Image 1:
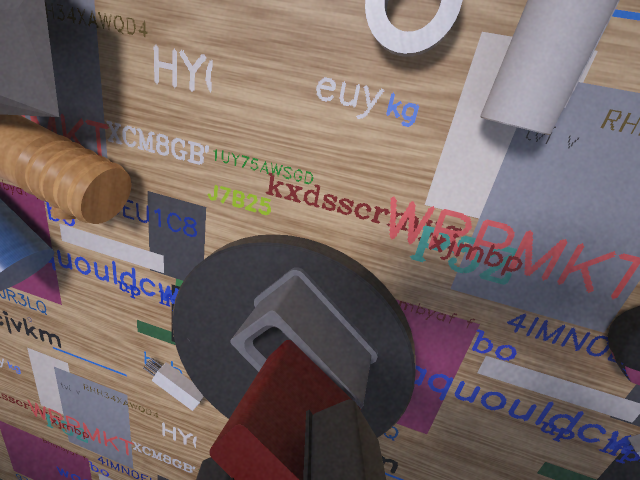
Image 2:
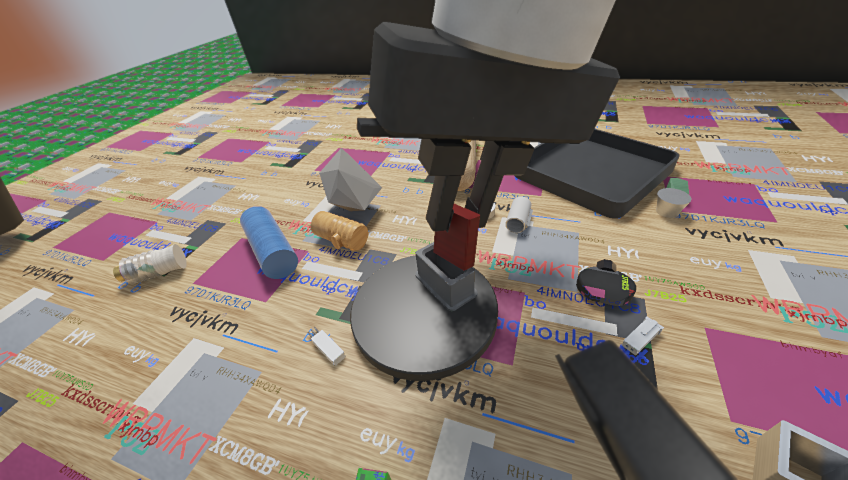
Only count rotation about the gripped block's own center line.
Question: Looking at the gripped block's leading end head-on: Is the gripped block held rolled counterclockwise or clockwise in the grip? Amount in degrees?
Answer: Clockwise, 19°
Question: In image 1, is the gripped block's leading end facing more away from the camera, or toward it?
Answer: Away
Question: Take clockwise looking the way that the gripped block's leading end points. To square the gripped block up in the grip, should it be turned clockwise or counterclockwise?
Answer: Clockwise
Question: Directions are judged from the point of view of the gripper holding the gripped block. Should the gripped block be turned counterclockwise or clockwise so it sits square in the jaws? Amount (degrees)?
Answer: Clockwise, 19°
